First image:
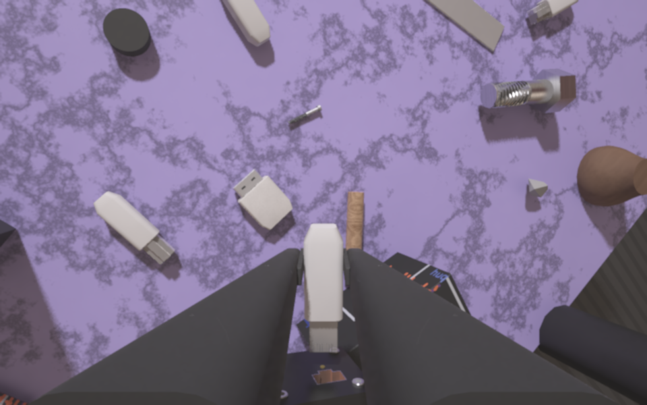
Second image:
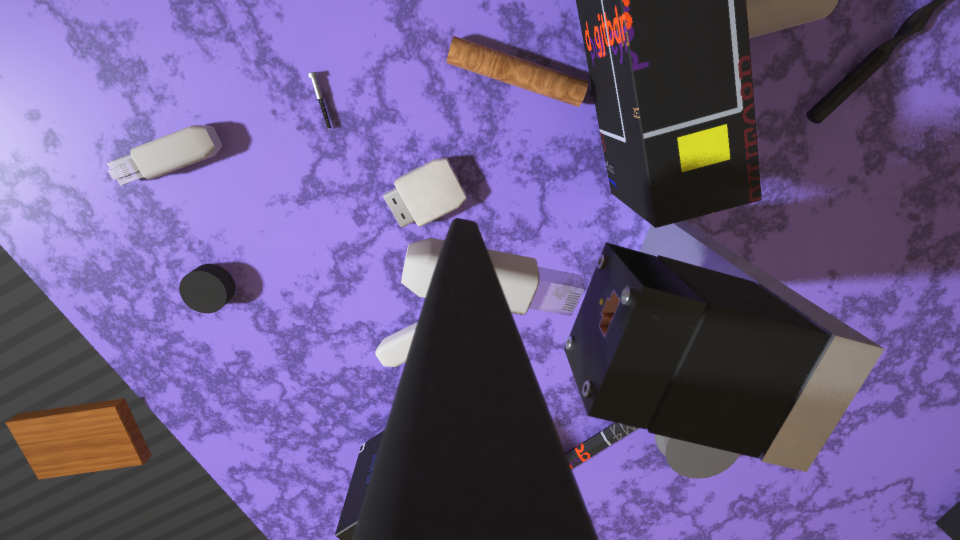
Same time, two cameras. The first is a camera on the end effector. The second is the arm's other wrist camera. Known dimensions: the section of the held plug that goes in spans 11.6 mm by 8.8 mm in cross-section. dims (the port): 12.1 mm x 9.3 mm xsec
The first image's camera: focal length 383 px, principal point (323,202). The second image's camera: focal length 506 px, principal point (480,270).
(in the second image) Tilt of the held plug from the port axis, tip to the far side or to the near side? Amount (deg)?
Far side, 3 degrees

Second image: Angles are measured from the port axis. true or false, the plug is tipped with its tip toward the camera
false

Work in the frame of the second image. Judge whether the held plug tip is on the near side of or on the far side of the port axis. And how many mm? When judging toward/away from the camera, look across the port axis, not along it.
Far side, 7.3 mm

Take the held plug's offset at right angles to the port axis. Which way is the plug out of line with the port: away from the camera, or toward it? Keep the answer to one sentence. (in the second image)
It is out of line away from the camera.

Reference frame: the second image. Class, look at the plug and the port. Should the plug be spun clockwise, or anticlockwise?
anticlockwise

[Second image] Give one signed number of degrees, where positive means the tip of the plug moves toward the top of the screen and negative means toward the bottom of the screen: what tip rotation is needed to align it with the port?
-4

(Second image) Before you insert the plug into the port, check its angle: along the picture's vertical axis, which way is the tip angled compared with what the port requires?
Up
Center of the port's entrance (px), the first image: (329,377)
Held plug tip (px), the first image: (323,348)
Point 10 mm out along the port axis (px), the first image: (329,353)
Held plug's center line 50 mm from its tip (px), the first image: (323,234)
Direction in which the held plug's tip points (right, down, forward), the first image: [0.00, 0.99, 0.16]
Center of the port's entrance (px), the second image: (609,313)
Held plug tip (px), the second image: (576,295)
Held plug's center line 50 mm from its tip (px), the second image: (417,265)
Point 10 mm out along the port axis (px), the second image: (577,305)
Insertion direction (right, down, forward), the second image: [0.96, 0.25, 0.12]
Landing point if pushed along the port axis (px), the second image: (602,302)
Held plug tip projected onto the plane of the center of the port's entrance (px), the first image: (323,368)

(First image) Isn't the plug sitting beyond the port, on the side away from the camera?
Yes

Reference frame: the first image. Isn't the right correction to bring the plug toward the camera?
Yes
